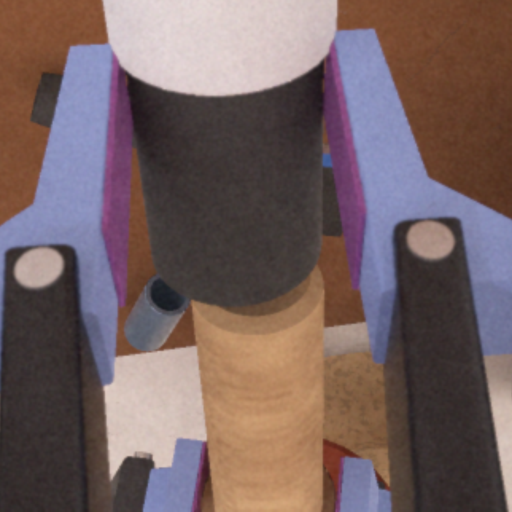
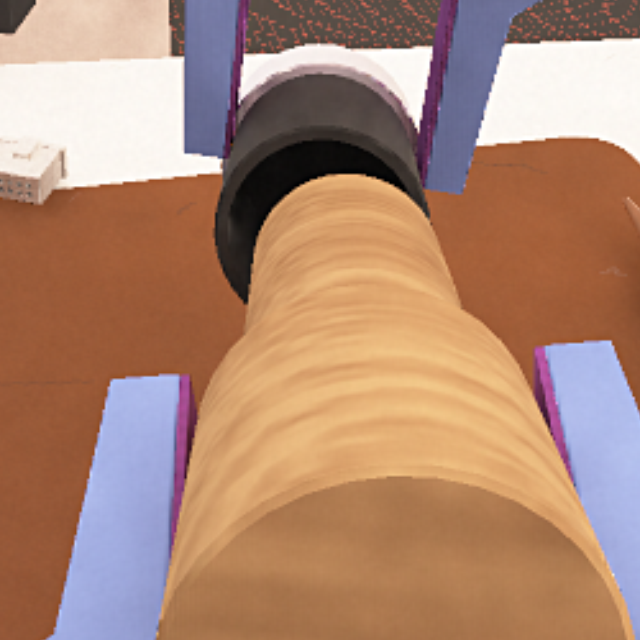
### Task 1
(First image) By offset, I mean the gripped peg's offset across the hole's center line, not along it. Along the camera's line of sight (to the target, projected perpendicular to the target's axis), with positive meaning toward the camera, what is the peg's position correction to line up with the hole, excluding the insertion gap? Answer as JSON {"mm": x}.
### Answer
{"mm": 0.8}
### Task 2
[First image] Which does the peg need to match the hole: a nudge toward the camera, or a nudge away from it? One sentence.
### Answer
It needs a nudge toward the camera.
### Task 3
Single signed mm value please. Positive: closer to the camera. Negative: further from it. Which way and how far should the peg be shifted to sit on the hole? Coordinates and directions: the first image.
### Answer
0.8
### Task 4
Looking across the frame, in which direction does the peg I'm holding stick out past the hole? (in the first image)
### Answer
To the right.
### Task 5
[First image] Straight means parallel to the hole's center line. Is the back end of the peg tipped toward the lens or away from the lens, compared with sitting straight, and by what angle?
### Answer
Toward the lens, 2°
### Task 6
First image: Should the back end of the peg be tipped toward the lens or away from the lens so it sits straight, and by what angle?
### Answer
Away from the lens, 2°
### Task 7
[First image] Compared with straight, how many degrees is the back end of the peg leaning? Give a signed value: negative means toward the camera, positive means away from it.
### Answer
-2°
